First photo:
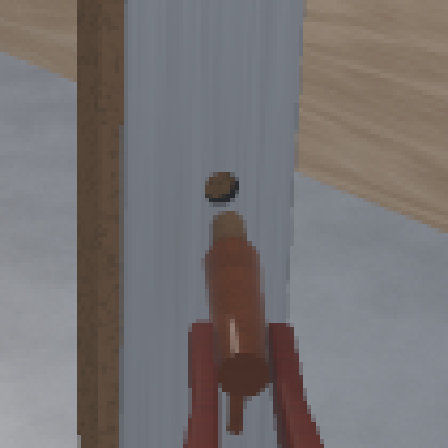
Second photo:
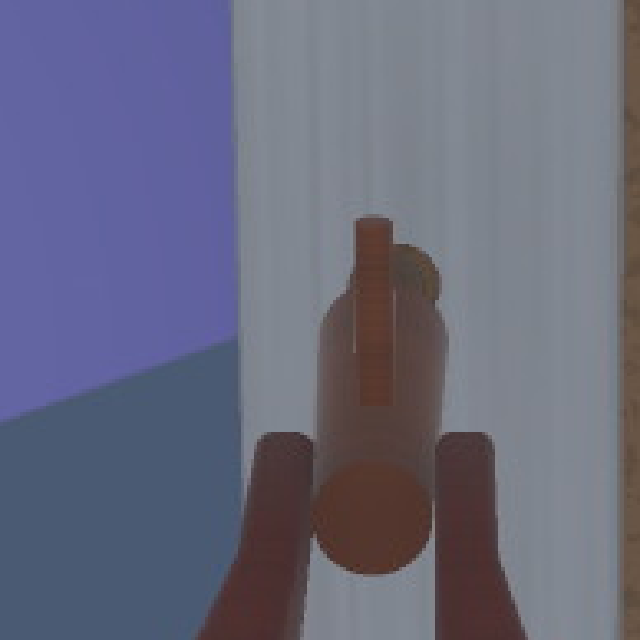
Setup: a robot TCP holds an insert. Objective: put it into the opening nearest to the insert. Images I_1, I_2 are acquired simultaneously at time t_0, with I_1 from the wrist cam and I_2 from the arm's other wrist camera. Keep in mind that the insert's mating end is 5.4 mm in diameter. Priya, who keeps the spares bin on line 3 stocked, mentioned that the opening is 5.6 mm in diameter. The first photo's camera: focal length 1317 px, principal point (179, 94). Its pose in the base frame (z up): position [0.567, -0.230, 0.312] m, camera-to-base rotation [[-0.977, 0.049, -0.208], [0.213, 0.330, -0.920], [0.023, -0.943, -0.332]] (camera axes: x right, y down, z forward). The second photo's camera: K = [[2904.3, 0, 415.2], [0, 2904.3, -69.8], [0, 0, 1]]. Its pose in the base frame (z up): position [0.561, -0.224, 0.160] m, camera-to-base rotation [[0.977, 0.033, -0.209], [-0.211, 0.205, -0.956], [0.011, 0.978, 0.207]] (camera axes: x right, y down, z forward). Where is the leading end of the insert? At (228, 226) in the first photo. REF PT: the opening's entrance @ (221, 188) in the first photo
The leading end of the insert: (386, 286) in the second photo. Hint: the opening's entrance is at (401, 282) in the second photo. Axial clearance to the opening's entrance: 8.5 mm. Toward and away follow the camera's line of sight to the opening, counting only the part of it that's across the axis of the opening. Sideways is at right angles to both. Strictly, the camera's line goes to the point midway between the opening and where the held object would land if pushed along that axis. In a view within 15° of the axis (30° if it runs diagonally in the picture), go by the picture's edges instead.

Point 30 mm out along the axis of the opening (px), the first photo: (273, 274)
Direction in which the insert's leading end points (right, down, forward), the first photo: [-0.01, -0.35, 0.94]
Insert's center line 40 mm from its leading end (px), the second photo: (372, 507)
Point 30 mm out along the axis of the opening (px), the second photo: (296, 436)
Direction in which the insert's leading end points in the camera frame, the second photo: [0.01, -0.19, 0.98]
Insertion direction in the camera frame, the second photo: [0.21, -0.20, 0.96]
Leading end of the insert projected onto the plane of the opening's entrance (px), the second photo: (413, 248)
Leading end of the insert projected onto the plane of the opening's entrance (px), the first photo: (215, 204)
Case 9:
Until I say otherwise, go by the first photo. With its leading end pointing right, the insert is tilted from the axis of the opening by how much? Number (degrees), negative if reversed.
11
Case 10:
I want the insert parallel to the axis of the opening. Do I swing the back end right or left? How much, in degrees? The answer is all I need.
Right, 11°
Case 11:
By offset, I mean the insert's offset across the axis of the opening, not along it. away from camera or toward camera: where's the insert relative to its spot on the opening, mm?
away from camera, 1.8 mm
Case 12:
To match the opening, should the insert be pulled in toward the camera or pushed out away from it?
Pulled in
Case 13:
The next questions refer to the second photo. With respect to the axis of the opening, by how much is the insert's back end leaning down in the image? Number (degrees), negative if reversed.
-1
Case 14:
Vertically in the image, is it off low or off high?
High
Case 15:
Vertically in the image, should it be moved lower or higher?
Lower
